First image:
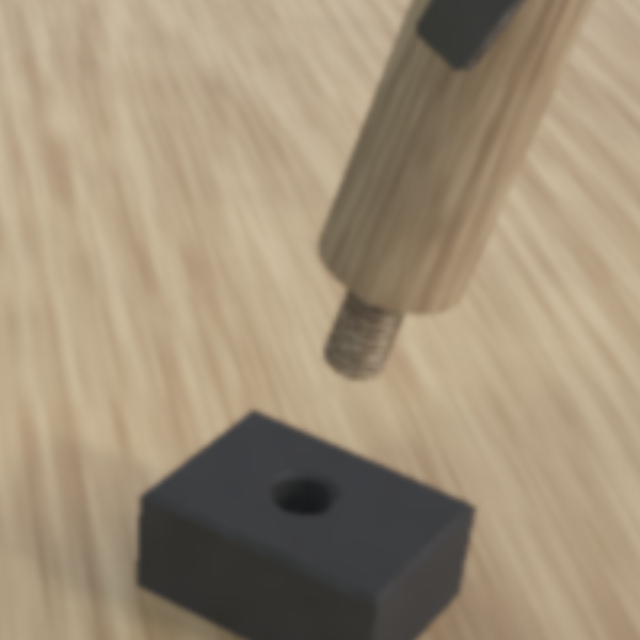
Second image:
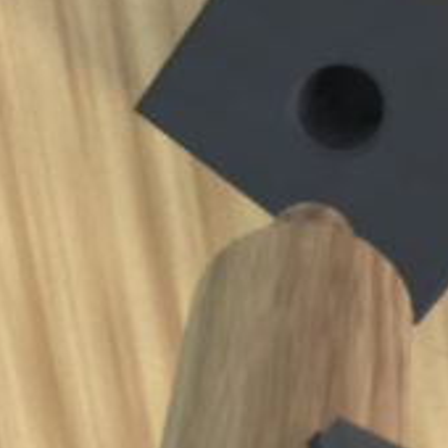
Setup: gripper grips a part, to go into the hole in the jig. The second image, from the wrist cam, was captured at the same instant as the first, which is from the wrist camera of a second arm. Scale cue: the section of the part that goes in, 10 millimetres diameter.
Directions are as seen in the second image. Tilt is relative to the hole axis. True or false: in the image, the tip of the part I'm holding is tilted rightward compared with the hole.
False
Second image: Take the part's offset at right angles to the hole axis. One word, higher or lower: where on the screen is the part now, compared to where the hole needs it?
lower
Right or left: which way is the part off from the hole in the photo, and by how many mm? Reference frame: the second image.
Right, 4.8 mm
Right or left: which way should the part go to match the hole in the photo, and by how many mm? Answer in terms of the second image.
Left, 4.8 mm
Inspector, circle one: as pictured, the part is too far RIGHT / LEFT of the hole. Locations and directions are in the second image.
Right
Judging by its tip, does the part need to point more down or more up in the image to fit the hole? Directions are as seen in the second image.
down
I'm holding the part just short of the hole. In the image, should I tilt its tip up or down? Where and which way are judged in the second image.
Down
